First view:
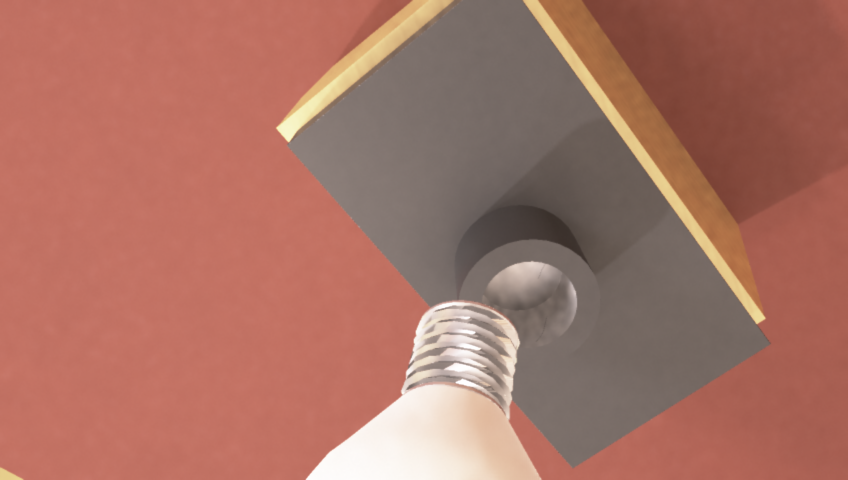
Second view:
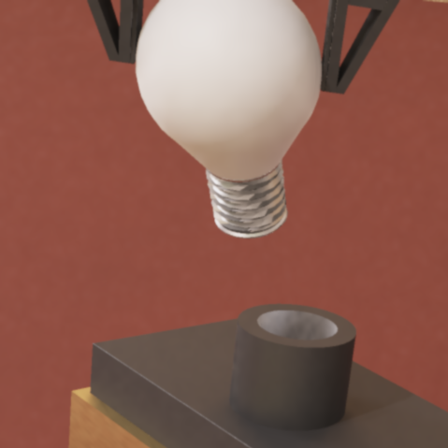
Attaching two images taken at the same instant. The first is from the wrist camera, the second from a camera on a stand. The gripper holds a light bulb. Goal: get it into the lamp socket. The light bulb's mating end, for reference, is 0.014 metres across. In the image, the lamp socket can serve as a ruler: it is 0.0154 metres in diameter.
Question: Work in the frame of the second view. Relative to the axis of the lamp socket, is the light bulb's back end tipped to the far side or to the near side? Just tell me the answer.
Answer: near side
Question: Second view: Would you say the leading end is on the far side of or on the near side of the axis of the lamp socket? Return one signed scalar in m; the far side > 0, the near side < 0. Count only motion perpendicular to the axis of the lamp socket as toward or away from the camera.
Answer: 0.0048
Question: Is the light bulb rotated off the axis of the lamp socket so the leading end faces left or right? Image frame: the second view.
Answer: right
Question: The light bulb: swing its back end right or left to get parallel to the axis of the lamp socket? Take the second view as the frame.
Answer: right
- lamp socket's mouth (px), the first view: (529, 305)
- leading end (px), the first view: (468, 331)
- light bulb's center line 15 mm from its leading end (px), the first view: (450, 426)
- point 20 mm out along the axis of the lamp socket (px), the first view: (547, 370)
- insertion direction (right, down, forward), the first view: [0.00, -0.36, 0.93]
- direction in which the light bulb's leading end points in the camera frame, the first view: [0.19, -0.69, 0.70]
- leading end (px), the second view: (251, 217)
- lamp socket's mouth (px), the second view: (297, 324)
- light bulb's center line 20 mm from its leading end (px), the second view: (238, 128)
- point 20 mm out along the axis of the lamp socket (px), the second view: (309, 224)
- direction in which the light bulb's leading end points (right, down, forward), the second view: [-0.02, 0.71, 0.71]
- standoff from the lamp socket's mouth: 0.0187 m
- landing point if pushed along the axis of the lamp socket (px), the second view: (241, 309)
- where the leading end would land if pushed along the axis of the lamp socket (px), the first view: (462, 276)
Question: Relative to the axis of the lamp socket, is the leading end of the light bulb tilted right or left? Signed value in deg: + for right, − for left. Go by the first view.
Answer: 15.7
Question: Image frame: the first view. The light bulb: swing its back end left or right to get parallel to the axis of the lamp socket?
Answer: right
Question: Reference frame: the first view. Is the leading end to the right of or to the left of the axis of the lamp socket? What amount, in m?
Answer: 0.0094 m left
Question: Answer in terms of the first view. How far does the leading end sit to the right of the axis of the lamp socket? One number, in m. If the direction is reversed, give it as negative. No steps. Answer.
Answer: -0.0094
